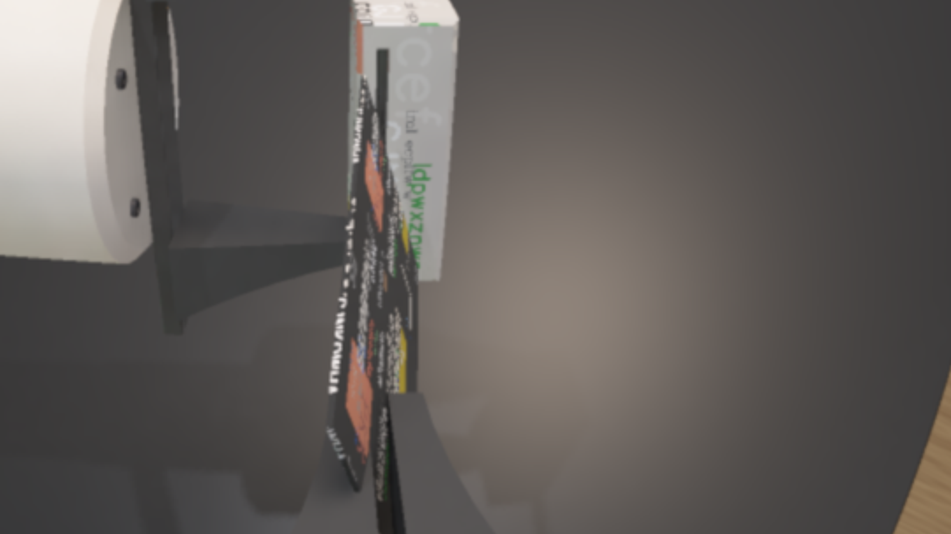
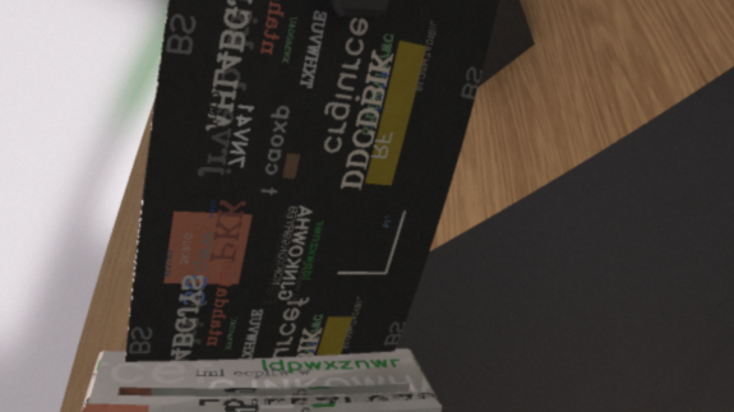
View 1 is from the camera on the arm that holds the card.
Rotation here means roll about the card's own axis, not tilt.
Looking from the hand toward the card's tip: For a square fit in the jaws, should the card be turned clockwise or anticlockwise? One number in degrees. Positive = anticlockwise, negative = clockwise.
-15

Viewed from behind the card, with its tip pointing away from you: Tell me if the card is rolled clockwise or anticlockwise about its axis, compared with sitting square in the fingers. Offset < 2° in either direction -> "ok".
Anticlockwise
